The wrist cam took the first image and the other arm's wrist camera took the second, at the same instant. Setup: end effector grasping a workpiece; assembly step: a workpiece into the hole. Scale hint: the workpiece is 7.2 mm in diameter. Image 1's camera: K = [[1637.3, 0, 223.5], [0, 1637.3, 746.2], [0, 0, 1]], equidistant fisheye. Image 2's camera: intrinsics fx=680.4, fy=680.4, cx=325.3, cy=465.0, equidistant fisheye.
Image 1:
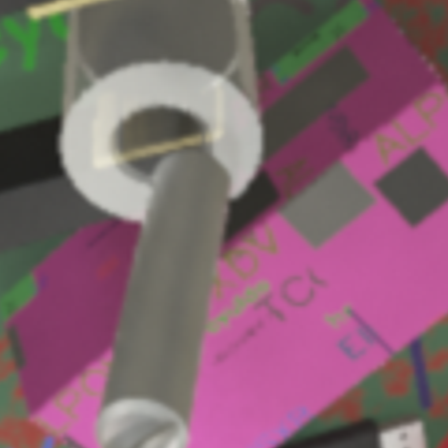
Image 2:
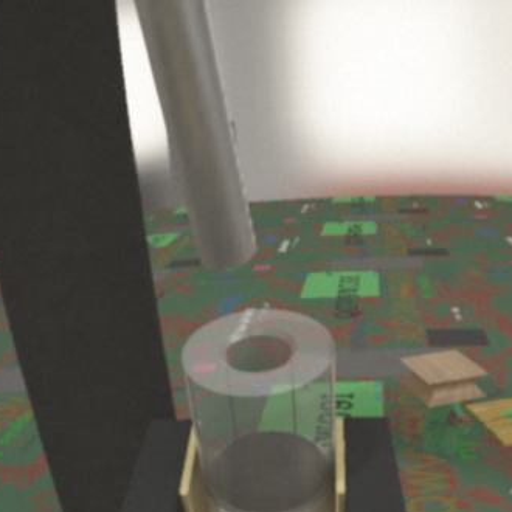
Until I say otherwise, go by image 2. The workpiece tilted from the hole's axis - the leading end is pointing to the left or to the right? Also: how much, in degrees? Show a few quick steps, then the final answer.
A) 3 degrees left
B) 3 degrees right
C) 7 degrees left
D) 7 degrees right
Leading end at [229, 257]
30 mm back along its center line: [176, 28]
If it were straight, that would be at [209, 19]
The difference has a component of 32.2 px to the left
At about 9.51 px/mm, that's 32.2 / 9.51 = 3.4 mm
Its back end leans asin(3.4 / 30) = 7° that way, so its leading end points to the right
=> D
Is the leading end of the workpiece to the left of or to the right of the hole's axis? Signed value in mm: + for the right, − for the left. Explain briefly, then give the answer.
Leading end at [229, 257], hole at [257, 348]
Gap along the axis ≈ 11.4 mm
Pushed straight in, it lands at [236, 333]
Its miss has a component of 19.4 px to the left
Scale that way ≈ 7.55 px/mm
Offset = 19.4 / 7.55 = 2.6 mm
=> -2.6
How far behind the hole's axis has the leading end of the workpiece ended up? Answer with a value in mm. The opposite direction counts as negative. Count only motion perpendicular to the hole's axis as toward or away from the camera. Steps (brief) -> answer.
Image 2: leading end at [229, 257], hole at [257, 348]
Image 1: leading end at [193, 177], hole at [161, 145]
Let g be the gap along the axis, d the offset away from image 2's camera, and s the offset to the right in image 2
s ≈ -2.6 mm
In image 2 it looks 11.9 mm out along the axis: 0.83 g + 0.56 d + 0.01 s = 11.9
In image 1 it looks 2.9 mm across the axis (right is positive): 0.91 d + 0.41 s = 2.9
Solving: g = 11.4 mm, d = 4.4 mm
=> 4.4
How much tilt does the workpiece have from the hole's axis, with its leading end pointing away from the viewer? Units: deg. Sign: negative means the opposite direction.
6
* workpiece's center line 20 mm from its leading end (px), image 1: [167, 303]
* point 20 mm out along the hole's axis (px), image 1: [164, 269]
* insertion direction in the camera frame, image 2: [0.01, 0.72, 0.70]
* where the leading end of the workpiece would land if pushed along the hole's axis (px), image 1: [190, 111]
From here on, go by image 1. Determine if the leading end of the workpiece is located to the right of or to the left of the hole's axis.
right
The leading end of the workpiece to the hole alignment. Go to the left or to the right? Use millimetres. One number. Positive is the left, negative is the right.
3.0
